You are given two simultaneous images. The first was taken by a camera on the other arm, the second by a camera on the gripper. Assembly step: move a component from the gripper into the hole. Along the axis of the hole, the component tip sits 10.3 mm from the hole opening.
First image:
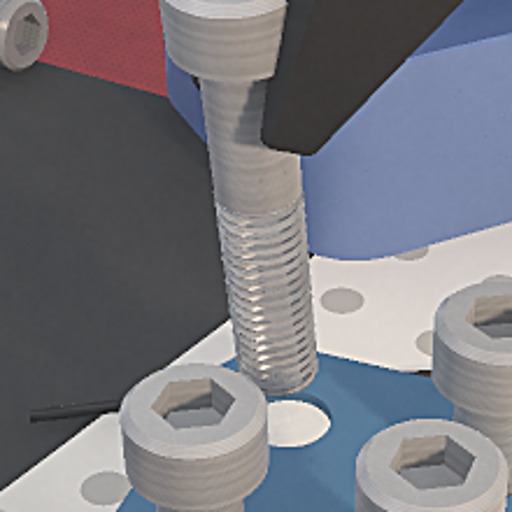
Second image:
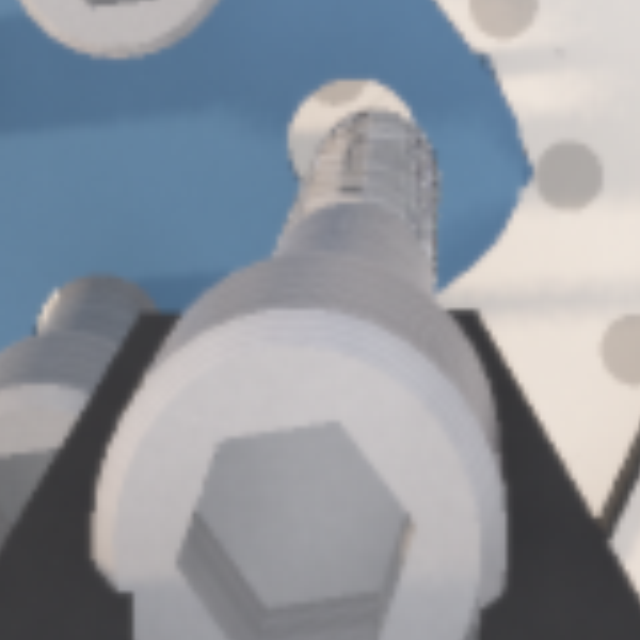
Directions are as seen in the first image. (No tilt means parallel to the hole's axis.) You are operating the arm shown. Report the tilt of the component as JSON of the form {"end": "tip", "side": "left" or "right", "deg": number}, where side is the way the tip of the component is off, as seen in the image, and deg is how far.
{"end": "tip", "side": "right", "deg": 3.6}
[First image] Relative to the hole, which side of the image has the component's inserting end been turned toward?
Right
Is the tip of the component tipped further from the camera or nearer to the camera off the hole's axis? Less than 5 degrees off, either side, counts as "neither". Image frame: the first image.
further
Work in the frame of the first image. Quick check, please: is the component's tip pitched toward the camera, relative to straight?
No
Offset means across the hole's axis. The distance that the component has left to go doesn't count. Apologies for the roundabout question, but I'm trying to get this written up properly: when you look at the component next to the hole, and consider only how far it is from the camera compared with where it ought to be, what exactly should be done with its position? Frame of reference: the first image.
Move it closer to the camera
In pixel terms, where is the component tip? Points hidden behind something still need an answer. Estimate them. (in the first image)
(278, 370)
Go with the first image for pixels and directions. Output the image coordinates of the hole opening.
(287, 418)
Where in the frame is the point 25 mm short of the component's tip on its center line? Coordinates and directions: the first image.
(267, 276)
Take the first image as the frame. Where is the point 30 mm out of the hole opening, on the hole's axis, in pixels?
(285, 296)
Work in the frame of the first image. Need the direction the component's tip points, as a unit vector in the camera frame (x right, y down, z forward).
[0.05, 0.67, 0.74]
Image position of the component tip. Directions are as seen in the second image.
(376, 171)
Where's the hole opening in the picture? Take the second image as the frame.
(352, 145)
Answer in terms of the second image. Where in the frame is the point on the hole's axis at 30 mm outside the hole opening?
(353, 237)
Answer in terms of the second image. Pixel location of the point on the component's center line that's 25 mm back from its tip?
(364, 227)
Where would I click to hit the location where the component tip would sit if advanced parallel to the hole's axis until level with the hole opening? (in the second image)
(375, 143)
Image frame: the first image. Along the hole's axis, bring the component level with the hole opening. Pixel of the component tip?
(279, 410)
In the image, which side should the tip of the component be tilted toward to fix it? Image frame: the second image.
Left
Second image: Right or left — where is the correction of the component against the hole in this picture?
Left
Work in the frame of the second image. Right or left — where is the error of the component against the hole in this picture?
Right
